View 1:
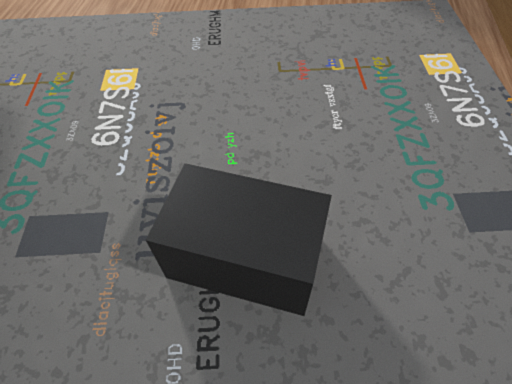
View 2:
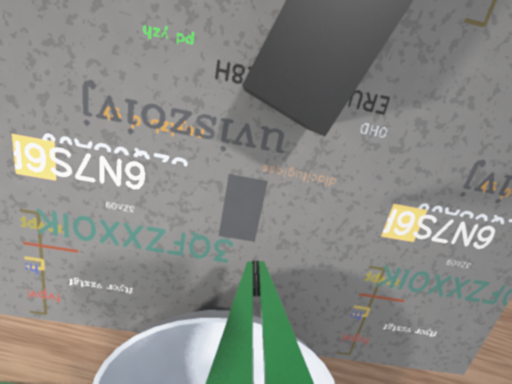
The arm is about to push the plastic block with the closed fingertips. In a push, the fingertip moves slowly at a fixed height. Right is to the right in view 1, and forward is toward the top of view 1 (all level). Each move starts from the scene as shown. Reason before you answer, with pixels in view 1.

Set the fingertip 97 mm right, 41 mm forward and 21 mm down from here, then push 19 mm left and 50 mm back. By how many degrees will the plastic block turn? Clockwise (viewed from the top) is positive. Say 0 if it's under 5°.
Center of mass: [244, 239]
Path: [240, 148] to [191, 236]
Looking along the push, its line passes 19 mm right of the center of mass.
Pushing on the right turns it counterclockwise.
Answer: -44

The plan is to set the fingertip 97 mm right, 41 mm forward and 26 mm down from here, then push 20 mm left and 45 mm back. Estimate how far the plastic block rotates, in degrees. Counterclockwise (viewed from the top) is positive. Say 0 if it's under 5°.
Center of mass: [244, 239]
Path: [240, 155] to [194, 233]
Looking along the push, its line passes 21 mm right of the center of mass.
Pushing on the right turns it counterclockwise.
Answer: 40

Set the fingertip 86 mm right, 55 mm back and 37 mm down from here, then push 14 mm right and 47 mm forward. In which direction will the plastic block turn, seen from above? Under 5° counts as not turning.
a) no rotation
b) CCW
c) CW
Center of mass: [244, 239]
Path: [207, 360] to [243, 251]
The line of the push goes through the center of mass.
That leaves almost no lever to turn it.
Answer: a
